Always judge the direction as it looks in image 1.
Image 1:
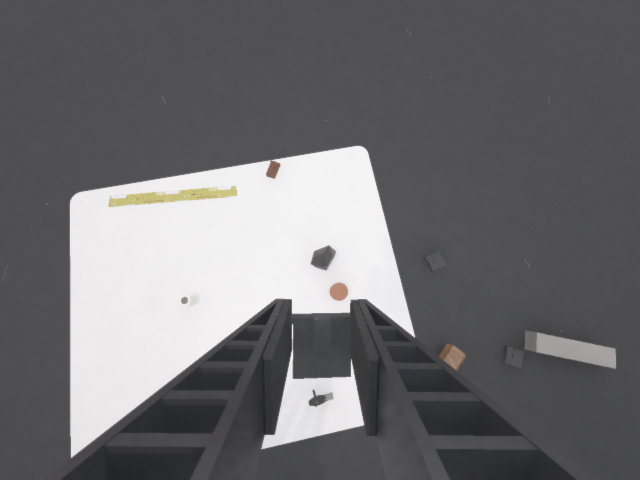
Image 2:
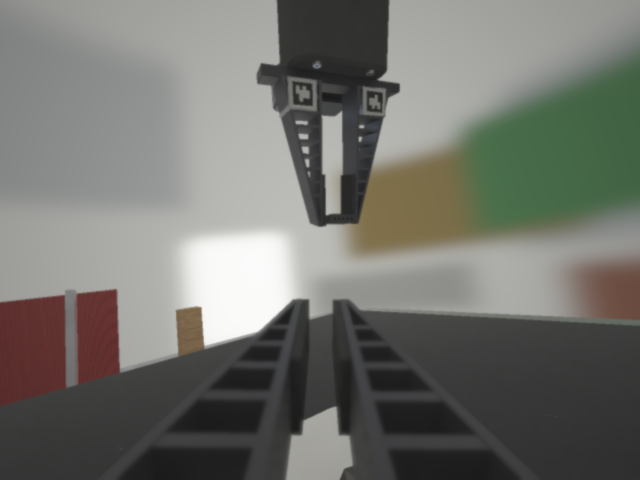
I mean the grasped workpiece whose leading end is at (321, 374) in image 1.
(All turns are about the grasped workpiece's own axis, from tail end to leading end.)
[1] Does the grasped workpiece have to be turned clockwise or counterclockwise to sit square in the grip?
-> clockwise
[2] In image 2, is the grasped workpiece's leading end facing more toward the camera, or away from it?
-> toward
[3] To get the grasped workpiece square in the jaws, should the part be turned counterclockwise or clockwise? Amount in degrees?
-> clockwise, 4.5 degrees
